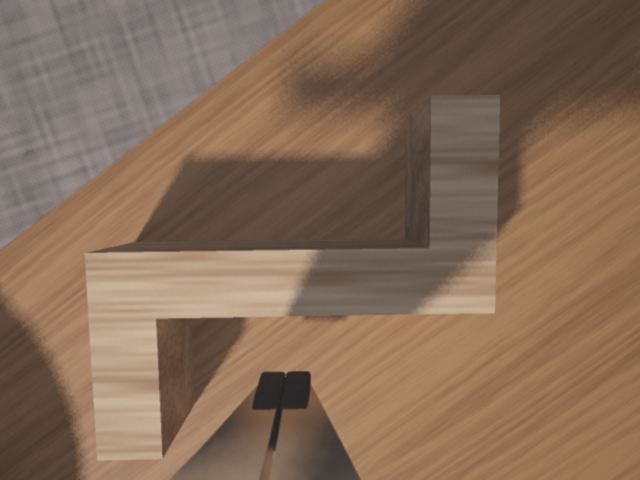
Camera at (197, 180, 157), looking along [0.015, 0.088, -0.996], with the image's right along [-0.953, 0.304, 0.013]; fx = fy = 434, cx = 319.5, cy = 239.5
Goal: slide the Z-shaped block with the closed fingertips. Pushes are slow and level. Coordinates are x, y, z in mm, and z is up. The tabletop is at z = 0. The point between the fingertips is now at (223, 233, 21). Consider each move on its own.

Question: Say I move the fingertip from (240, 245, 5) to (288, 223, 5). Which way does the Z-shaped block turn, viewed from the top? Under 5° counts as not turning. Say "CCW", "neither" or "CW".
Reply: CW

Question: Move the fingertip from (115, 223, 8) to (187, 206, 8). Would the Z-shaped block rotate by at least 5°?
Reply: No.

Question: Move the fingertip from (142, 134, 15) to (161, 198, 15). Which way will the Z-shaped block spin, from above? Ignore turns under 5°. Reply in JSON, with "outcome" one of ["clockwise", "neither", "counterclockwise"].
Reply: {"outcome": "clockwise"}

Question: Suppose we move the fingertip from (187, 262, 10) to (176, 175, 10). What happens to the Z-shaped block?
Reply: It slides, and turns counterclockwise by about 35° (seen from above).

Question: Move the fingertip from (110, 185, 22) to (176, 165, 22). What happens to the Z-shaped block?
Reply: It slides, and turns counterclockwise by about 20° (seen from above).

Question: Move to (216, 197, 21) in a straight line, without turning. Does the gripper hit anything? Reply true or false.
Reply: true

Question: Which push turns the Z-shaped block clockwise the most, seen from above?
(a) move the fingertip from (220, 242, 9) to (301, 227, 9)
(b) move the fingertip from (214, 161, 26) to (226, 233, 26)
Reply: (a)

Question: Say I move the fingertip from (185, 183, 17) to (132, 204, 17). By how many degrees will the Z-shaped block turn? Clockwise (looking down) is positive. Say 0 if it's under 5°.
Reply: 12

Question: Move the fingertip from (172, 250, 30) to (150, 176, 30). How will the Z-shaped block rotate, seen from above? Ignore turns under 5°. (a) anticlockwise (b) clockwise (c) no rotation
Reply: a

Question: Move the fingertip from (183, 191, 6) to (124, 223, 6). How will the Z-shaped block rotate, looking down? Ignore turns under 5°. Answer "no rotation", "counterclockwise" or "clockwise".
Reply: clockwise

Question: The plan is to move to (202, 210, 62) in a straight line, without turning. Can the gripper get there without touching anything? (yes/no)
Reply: yes

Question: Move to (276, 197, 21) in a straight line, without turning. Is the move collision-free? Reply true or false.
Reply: false

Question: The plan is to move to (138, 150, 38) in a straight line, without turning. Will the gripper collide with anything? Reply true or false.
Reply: true
